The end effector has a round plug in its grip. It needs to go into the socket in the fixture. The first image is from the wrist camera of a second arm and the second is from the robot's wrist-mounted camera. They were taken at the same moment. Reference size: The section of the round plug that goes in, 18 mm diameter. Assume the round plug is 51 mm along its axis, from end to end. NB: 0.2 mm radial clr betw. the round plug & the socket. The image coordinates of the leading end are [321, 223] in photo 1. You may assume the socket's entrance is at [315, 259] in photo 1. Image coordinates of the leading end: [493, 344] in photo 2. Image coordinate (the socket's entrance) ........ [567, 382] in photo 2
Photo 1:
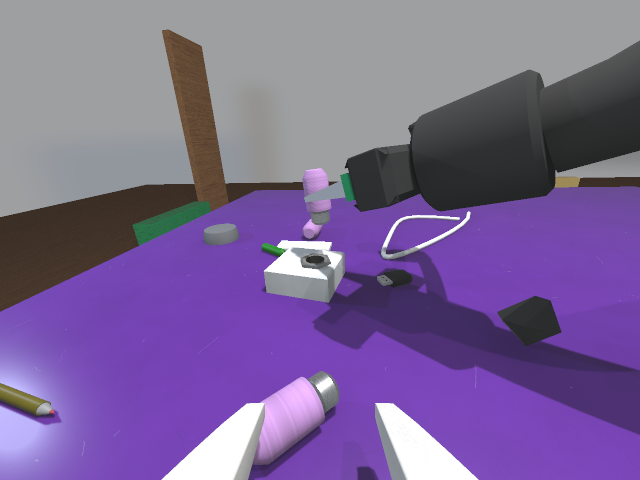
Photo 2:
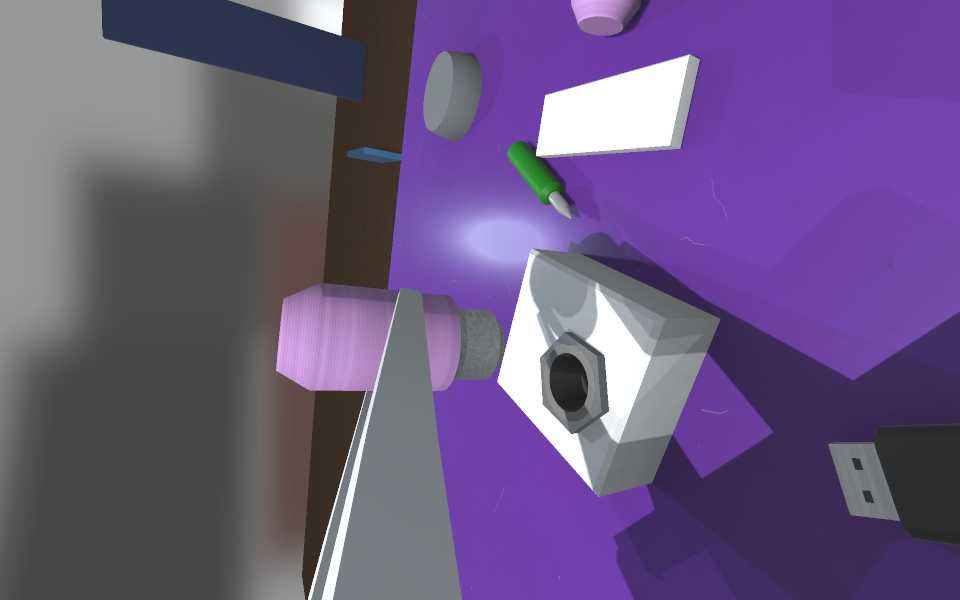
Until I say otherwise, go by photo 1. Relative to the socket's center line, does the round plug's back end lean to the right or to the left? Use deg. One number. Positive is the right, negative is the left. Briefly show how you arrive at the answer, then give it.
Leading end at [321, 223]
50 mm back along its center line: [313, 170]
If it were straight, that would be at [318, 170]
The difference has a component of 4.9 px to the left
At about 1.1 px/mm, that's 4.9 / 1.1 = 4.5 mm
Its back end leans asin(4.5 / 50) = 5° that way, so its leading end points to the right
So: -5
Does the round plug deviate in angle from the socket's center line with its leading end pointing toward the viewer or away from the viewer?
toward
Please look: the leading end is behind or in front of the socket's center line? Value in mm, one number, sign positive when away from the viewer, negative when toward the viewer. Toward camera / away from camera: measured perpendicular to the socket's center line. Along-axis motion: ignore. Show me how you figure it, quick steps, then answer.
Photo 1: leading end at [321, 223], socket at [315, 259]
Photo 2: leading end at [493, 344], socket at [567, 382]
Let g be the gap along the axis, d the offset away from photo 1's camera, and s the offset to the right in photo 1
s ≈ 7.7 mm
In photo 1 it looks 34.9 mm out along the axis: 0.9 g + 0.43 d - 0.01 s = 34.9
In photo 2 it looks -11.2 mm across the axis (down is positive): -0.97 d + 0.25 s = -11.2
Solving: g = 32.4 mm, d = 13.5 mm
So: 13.5
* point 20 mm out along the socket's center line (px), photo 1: [314, 240]
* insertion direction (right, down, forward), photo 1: [0.05, 0.93, 0.36]
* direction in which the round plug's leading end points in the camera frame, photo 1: [0.14, 0.94, 0.31]
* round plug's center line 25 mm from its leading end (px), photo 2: [399, 340]
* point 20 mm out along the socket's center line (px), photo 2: [514, 386]
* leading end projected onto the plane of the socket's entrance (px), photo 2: [586, 342]
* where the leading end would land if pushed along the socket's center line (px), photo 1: [322, 253]
